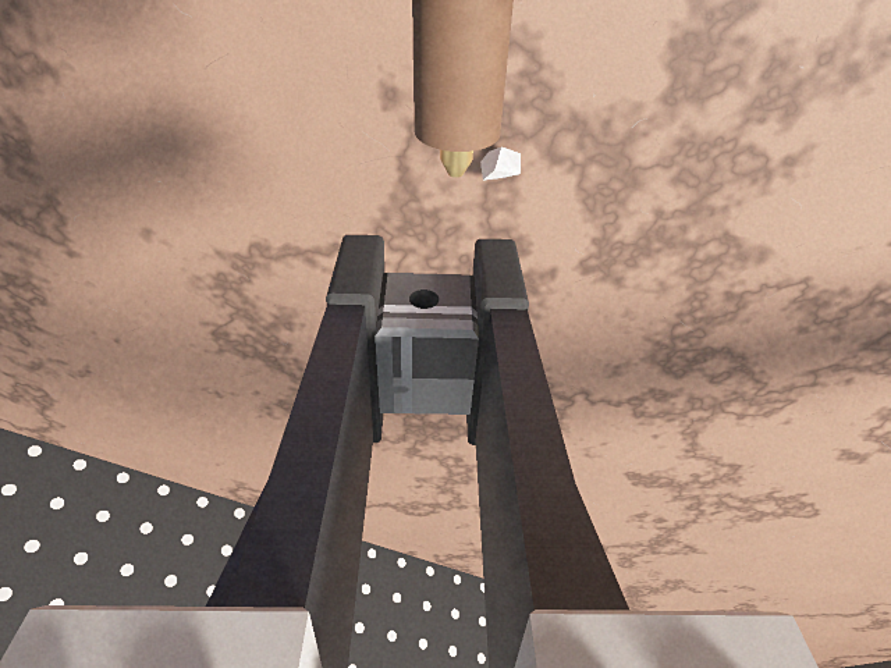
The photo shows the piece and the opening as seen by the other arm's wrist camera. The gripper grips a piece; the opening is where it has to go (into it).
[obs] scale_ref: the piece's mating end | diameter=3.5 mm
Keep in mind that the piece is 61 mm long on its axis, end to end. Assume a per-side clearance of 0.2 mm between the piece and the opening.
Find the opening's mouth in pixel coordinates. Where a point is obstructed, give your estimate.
(424, 299)

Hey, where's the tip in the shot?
(455, 173)

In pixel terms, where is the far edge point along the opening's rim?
(424, 289)

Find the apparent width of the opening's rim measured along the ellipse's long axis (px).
30 px

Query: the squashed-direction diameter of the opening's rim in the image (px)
19 px

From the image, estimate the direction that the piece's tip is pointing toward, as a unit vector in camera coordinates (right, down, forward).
[-0.02, 0.70, 0.71]

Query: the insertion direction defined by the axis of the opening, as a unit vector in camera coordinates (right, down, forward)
[-0.04, 0.72, 0.69]

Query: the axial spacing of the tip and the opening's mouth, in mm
18.0 mm

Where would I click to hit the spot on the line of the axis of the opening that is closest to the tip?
(426, 172)

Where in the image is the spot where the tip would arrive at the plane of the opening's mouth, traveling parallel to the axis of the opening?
(448, 300)

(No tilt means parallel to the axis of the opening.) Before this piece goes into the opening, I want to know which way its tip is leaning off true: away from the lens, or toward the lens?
Away from the lens

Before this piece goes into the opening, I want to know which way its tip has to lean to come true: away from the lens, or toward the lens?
Toward the lens
